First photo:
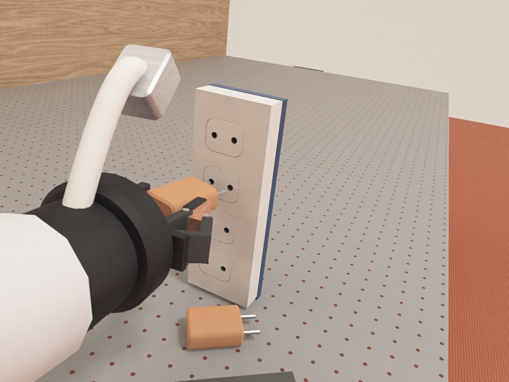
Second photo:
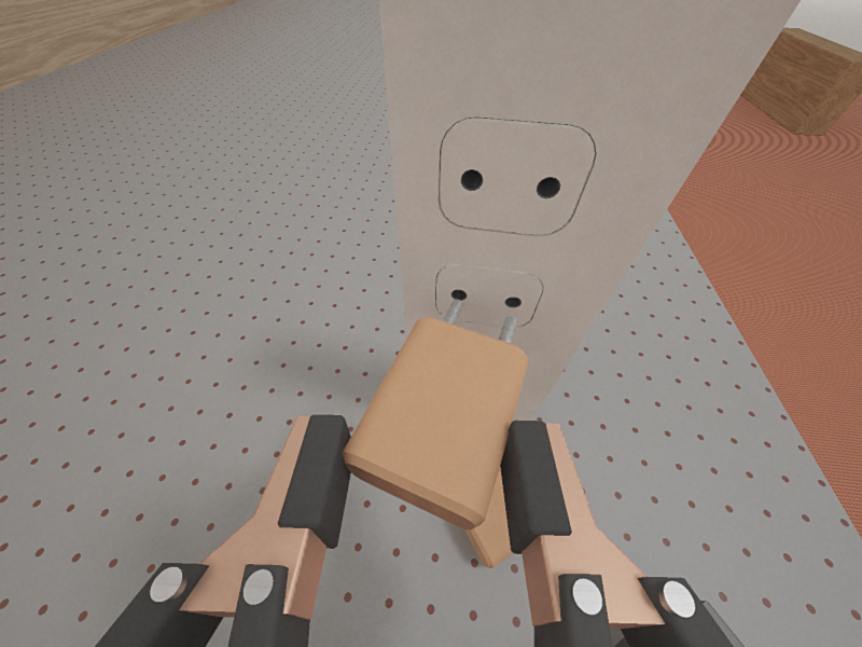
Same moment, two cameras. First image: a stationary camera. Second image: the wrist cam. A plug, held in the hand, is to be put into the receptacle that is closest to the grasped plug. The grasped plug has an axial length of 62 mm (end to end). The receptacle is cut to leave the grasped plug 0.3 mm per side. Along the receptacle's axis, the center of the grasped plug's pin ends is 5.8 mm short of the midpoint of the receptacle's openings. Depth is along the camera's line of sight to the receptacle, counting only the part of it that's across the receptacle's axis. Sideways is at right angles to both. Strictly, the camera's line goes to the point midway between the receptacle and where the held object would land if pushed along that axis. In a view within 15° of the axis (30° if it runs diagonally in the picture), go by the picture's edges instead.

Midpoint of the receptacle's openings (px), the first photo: (220, 184)
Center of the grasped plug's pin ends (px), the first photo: (217, 186)
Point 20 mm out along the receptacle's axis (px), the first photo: (207, 192)
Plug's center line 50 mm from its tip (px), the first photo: (170, 204)
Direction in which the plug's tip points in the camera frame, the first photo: [0.65, -0.28, 0.71]
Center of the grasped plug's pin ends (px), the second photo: (484, 311)
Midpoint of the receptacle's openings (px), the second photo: (485, 298)
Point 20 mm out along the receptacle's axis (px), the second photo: (481, 345)
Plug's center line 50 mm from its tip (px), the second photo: (426, 450)
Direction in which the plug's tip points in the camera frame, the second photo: [0.39, -0.73, 0.56]
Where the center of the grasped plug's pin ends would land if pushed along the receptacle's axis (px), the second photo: (485, 298)
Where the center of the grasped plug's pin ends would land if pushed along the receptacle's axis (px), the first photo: (220, 184)
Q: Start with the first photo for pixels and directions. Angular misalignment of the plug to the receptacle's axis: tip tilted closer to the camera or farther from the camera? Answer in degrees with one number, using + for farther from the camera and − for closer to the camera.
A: -10.1
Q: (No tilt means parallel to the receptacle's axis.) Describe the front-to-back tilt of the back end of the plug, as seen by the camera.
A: Leaning away from the camera
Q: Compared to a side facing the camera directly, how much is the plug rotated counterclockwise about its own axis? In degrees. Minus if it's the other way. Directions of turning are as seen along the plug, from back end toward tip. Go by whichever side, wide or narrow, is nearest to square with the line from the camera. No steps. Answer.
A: -35.0
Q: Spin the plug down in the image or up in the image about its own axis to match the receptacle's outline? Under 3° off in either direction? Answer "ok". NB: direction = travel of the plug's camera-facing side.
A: ok
